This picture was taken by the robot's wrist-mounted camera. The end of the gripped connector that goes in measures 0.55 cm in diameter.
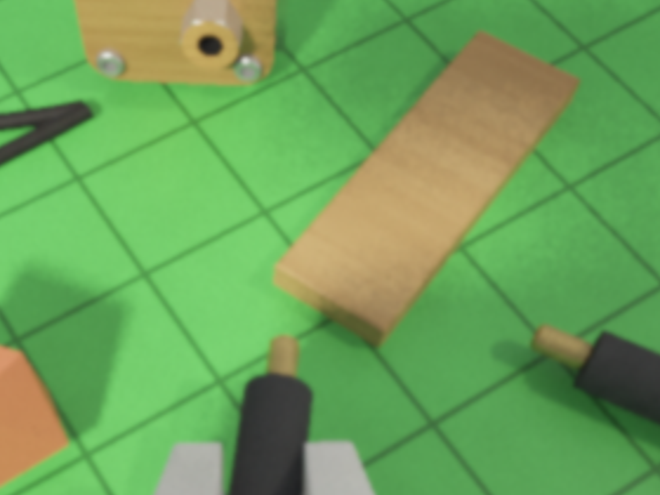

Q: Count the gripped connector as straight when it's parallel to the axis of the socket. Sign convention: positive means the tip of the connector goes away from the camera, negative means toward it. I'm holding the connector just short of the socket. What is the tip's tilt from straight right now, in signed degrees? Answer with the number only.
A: 6
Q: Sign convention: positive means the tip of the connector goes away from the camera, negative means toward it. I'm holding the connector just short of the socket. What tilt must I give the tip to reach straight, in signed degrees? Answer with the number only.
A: -6
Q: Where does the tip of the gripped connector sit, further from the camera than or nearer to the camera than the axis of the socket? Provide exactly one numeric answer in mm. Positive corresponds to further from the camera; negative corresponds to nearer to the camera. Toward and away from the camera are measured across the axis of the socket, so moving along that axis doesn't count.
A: 0.0
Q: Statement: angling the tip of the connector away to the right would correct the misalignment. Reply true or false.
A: false
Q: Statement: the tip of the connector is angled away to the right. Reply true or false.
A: true
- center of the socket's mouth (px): [210, 45]
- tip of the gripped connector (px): [284, 341]
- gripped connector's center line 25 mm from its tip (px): [269, 464]
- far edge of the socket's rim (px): [209, 57]
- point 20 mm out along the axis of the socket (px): [202, 119]
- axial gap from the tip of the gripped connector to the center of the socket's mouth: 69.0 mm
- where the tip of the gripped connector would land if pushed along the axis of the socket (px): [298, 52]
